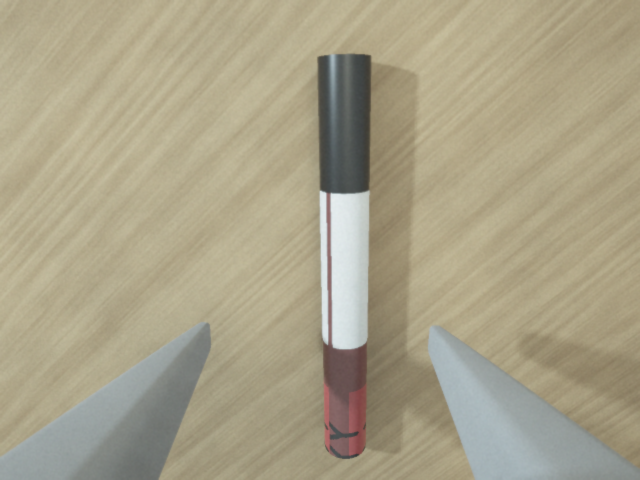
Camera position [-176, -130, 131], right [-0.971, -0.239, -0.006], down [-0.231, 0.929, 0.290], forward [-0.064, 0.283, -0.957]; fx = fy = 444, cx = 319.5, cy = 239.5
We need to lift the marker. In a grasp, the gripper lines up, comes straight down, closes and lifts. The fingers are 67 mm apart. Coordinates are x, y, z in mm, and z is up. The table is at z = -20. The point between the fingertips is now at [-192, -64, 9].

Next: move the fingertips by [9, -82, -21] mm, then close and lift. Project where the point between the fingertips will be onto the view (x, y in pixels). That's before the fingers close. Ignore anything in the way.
[356, 55]

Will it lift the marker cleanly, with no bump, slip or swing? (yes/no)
yes
